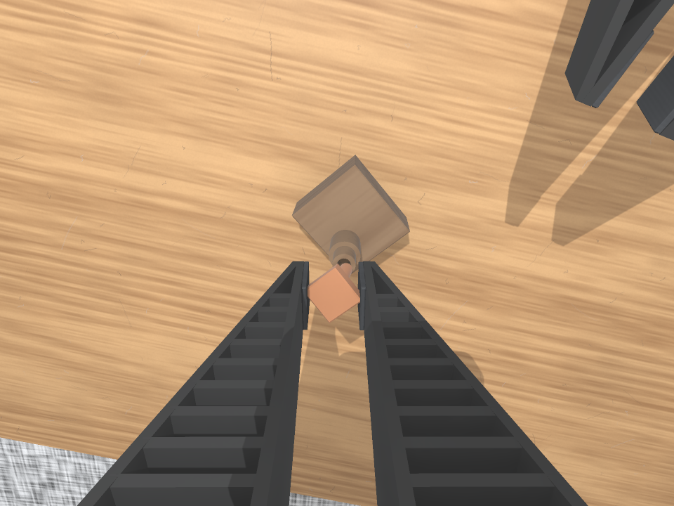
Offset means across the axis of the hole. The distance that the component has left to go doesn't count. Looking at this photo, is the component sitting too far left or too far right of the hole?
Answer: It's sitting too far right.

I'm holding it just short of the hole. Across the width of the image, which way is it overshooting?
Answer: To the right.

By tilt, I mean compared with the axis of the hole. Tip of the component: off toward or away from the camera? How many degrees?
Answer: Away, 7°

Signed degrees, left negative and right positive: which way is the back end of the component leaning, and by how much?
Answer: -8°

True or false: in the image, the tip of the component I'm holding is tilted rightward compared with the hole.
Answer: True

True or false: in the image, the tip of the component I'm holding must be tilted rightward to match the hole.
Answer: False
